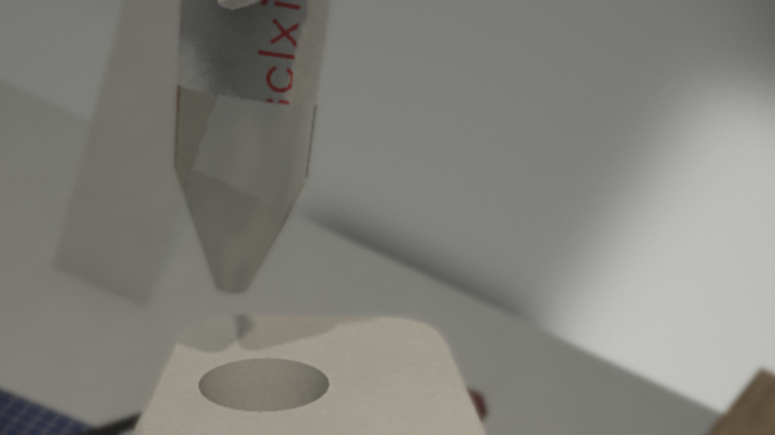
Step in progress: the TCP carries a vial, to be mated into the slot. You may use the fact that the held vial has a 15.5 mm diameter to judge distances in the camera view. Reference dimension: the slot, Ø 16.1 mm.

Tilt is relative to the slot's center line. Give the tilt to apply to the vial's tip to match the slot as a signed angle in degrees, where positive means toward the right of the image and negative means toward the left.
+7°
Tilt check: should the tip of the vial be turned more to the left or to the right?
right
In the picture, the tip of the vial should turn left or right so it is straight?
right
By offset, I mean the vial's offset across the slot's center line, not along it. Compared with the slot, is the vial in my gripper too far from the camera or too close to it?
It's too far from the camera.
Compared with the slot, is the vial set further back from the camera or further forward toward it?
Further back
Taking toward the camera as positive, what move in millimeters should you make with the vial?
5 mm
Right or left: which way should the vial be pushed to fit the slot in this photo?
It should be pushed to the right.
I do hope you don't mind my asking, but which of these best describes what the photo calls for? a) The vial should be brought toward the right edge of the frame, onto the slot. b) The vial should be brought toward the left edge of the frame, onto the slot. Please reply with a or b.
a
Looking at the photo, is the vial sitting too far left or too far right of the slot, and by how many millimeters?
Too far left, 4 mm
